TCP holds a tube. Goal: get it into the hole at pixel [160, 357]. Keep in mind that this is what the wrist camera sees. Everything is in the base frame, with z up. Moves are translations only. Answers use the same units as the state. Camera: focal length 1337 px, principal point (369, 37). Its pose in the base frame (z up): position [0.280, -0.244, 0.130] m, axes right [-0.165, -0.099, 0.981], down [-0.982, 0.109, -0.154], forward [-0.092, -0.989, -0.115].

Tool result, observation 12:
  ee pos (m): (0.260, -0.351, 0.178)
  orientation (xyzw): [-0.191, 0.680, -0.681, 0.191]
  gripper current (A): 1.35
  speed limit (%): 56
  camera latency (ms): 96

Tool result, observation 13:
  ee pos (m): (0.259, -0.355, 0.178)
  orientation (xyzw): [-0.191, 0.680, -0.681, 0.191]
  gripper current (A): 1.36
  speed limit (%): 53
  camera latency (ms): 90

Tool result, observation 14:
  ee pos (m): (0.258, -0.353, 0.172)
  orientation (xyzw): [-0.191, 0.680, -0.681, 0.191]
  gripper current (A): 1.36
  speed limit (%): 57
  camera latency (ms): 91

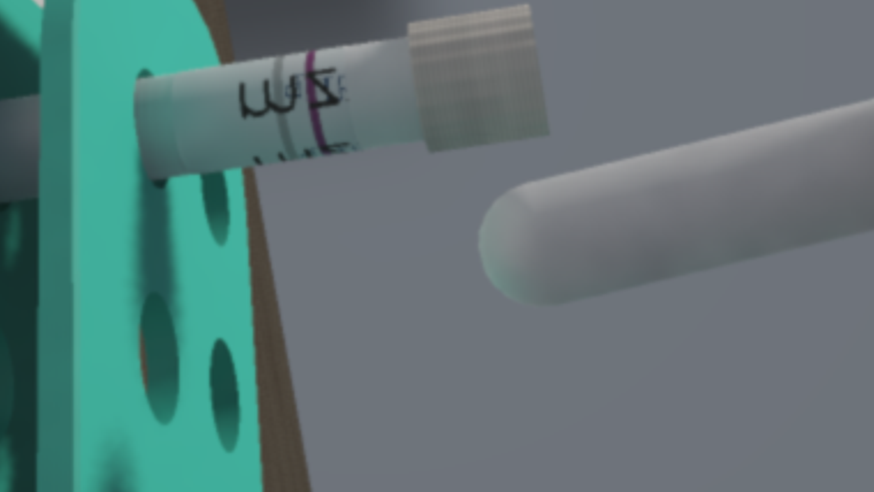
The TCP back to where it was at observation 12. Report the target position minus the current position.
(0.002, 0.002, 0.006)
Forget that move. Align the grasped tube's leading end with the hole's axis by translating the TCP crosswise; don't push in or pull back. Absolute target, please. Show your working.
Now at (0.258, -0.353, 0.172)
Move by (-0.007, -0.009, 0.000)
x: 0.258 - 0.007 = 0.251
y: -0.353 - 0.009 = -0.362
z: 0.172 + 0.000 = 0.172
Answer: (0.251, -0.362, 0.172)
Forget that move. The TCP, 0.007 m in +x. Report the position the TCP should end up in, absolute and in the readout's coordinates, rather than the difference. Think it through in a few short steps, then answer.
Now at (0.258, -0.353, 0.172)
Move by (0.007, 0.000, 0.000)
x: 0.258 + 0.007 = 0.265
y: -0.353 + 0.000 = -0.353
z: 0.172 + 0.000 = 0.172
Answer: (0.265, -0.353, 0.172)
